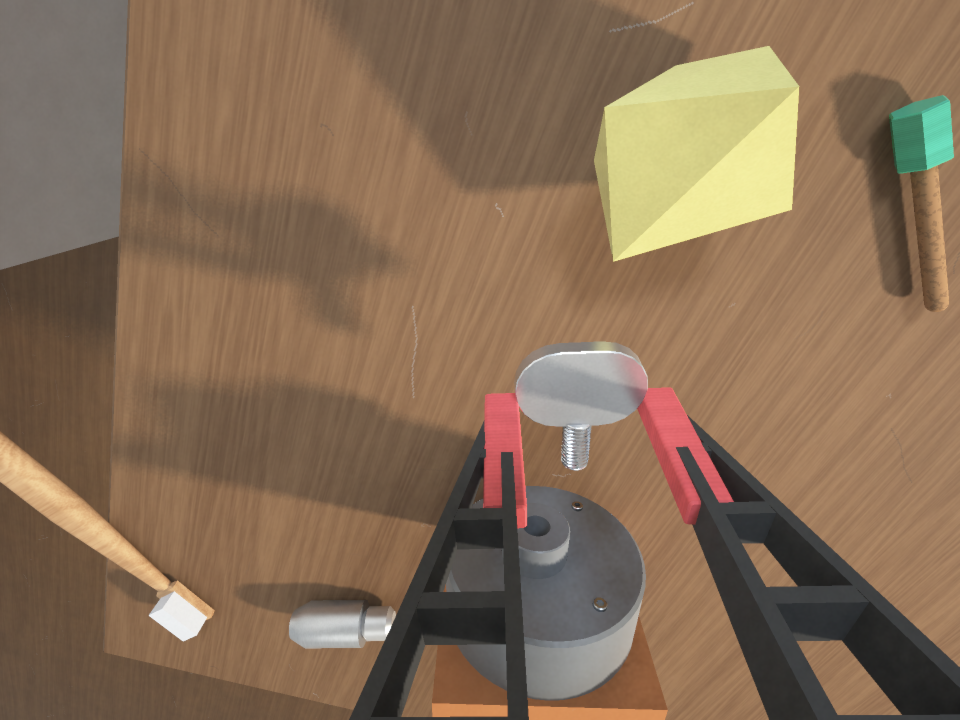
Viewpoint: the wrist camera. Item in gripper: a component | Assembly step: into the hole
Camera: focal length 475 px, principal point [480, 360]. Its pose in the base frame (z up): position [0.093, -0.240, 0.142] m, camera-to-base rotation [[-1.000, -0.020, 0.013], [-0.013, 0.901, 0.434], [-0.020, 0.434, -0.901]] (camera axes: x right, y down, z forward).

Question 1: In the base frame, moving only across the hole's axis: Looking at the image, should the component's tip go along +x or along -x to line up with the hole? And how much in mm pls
+x, 9.5 mm
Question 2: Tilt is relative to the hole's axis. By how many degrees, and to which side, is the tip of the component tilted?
2° to the right
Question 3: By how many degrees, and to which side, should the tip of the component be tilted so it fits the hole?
2° to the left
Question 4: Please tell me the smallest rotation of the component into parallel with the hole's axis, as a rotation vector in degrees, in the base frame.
[7, 0, -4]
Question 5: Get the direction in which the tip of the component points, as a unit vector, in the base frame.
[-0.07, 0.99, -0.12]
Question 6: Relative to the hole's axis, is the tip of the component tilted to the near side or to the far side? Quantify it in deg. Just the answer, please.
Far side, 8°
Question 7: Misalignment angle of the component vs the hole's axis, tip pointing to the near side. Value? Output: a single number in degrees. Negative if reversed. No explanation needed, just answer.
-8
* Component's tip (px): [574, 461]
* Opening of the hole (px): [536, 525]
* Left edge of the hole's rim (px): [522, 523]
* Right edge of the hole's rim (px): [550, 528]
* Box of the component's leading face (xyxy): [561, 452, 587, 470]
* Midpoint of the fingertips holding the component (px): [577, 400]
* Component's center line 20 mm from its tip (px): [578, 407]
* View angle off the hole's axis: 46°
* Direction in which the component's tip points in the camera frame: [0.06, 0.84, 0.54]
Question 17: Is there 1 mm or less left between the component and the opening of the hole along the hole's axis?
No
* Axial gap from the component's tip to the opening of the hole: 25.4 mm
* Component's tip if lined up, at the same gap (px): [542, 460]
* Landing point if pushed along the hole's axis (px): [566, 526]
